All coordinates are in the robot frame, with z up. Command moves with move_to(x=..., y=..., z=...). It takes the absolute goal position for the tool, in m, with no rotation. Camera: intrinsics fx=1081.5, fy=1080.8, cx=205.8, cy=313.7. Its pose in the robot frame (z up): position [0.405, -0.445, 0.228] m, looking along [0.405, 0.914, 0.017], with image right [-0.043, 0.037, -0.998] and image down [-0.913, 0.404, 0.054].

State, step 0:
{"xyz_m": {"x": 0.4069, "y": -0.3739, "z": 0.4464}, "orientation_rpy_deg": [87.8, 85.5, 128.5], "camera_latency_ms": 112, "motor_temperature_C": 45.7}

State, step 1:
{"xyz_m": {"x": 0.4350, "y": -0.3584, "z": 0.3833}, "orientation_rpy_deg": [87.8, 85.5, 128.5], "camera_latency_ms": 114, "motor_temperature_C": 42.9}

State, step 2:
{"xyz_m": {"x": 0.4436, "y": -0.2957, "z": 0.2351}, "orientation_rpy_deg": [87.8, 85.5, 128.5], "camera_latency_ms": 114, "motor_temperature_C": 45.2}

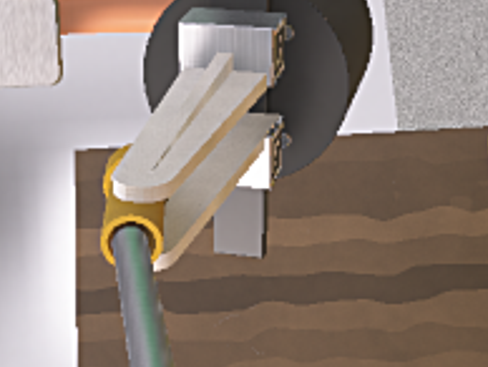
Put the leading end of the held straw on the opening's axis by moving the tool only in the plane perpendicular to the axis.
move_to(x=0.4386, y=-0.2887, z=0.2363)
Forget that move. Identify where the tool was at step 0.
{"x": 0.4069, "y": -0.3739, "z": 0.4464}
